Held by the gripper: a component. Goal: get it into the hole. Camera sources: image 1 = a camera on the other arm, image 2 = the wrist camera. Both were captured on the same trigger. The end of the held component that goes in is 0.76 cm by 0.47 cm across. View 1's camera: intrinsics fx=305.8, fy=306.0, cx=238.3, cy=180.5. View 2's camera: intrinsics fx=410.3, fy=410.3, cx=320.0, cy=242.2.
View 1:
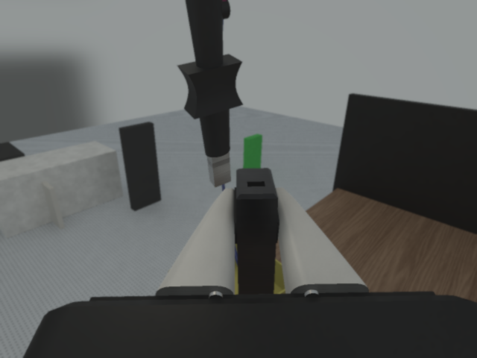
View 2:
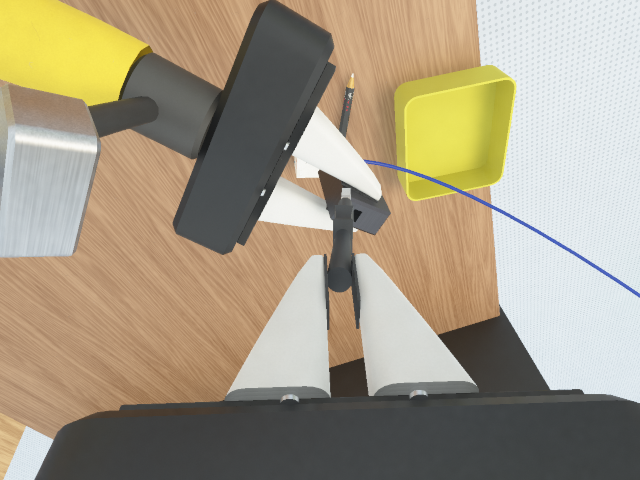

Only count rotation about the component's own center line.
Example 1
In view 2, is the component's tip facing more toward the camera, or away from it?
Away
